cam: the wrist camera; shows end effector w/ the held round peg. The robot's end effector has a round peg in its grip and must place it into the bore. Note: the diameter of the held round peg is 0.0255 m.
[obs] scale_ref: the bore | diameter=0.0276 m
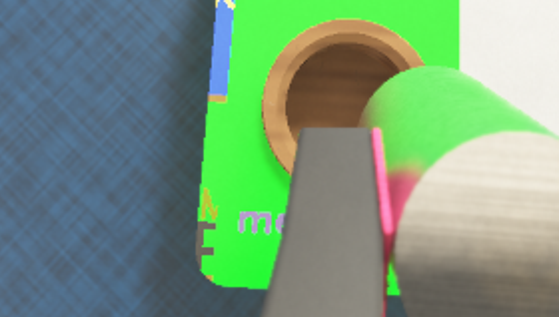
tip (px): [433, 144]
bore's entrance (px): [350, 106]
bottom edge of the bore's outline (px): [350, 174]
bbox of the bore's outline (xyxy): [286, 41, 413, 174]
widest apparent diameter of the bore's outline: 133 px
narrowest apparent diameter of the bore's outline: 127 px
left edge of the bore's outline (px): [285, 106]
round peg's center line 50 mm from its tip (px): [513, 252]
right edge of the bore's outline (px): [413, 106]
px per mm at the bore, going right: 4.6
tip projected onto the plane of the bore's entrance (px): [394, 140]
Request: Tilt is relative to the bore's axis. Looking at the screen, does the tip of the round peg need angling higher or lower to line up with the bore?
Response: Lower
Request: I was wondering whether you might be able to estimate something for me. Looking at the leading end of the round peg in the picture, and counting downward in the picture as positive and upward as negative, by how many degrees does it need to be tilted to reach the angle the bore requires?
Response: +11°
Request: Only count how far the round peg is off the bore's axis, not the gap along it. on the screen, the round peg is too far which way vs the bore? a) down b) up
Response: a
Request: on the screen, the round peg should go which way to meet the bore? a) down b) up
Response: b
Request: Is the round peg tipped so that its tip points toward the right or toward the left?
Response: Its tip points toward the right.
